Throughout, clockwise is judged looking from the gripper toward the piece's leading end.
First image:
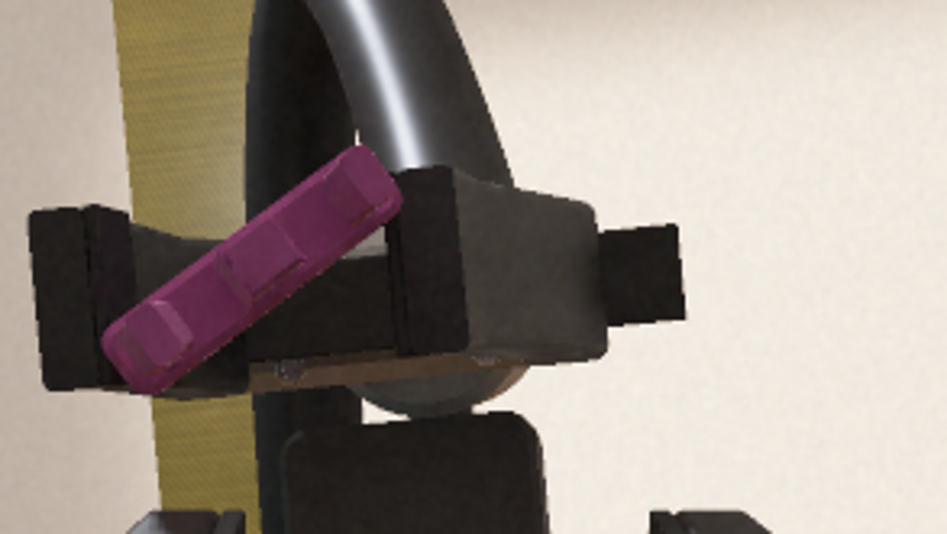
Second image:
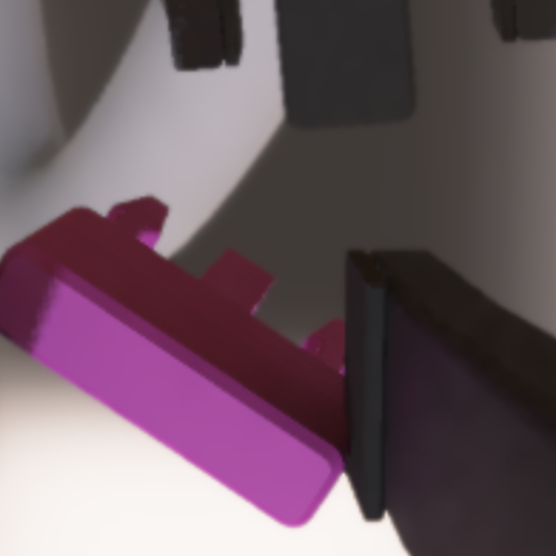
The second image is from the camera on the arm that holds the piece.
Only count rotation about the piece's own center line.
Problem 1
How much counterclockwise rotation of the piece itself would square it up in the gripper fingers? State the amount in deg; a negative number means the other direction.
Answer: 31
